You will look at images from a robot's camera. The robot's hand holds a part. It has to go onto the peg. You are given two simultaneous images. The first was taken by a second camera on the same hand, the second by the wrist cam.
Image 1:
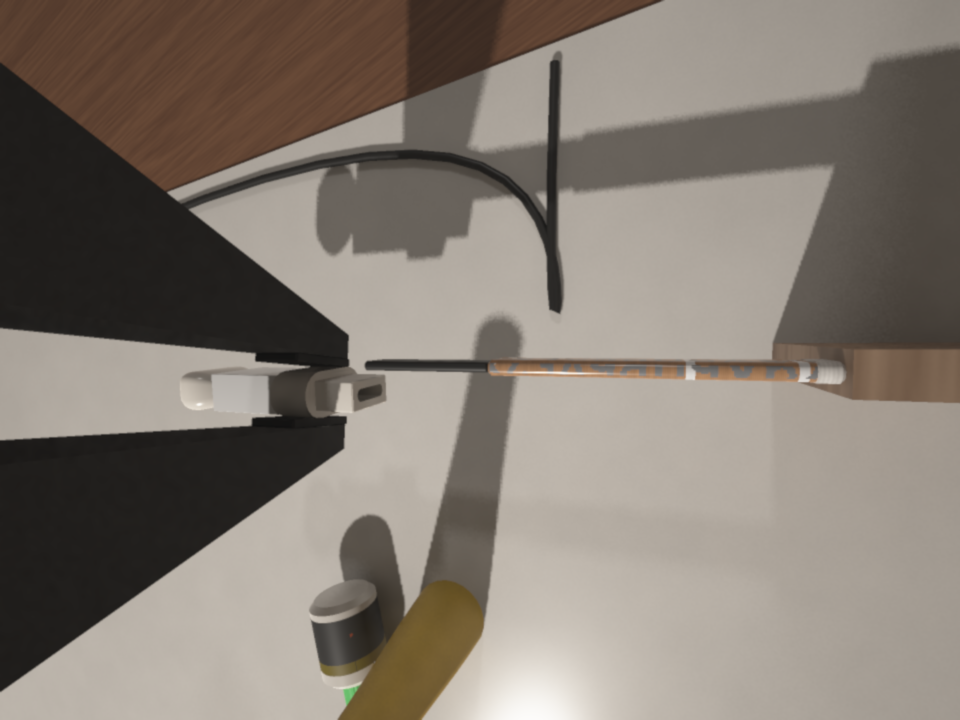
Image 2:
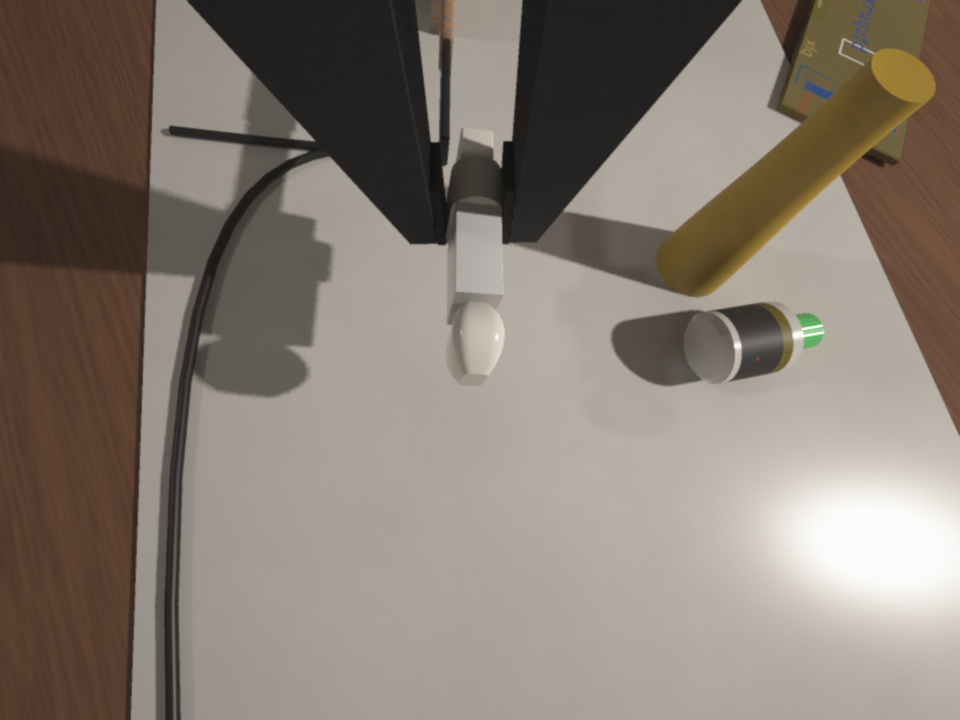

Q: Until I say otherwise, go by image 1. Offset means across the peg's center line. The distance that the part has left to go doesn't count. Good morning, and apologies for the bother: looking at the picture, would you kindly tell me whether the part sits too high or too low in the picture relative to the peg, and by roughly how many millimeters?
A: Too low, by 7.3 mm
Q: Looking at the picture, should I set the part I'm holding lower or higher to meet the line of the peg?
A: higher
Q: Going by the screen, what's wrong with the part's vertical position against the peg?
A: It's low
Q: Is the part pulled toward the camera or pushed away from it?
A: pulled
